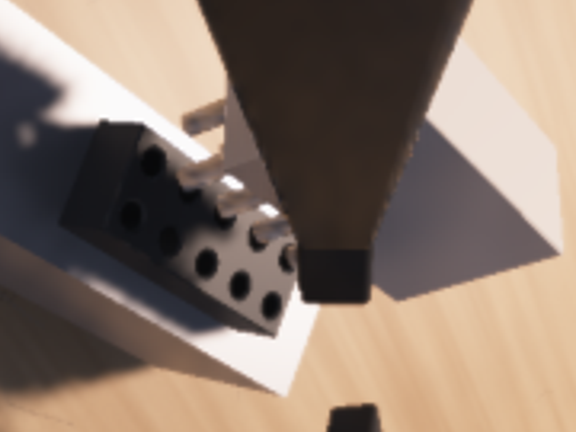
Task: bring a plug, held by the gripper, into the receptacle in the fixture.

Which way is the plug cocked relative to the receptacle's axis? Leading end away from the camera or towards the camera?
Towards
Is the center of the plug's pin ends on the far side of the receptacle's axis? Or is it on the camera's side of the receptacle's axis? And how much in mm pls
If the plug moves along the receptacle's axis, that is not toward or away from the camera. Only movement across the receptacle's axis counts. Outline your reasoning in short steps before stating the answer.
Leading end at (260, 207), receptacle at (216, 238)
Gap along the axis ≈ 11.2 mm
Pushed straight in, it lands at (202, 200)
Its miss has a component of 18.2 px towards the camera
Scale that way ≈ 4.92 px/mm
Offset = 18.2 / 4.92 = 3.7 mm
Final answer: 3.7 mm to the camera's side
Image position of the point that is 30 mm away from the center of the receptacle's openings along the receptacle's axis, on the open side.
(379, 260)
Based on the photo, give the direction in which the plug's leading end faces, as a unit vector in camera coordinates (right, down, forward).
[-0.84, 0.20, 0.50]
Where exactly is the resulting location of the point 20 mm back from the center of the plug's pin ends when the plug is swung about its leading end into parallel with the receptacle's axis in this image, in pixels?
(374, 220)
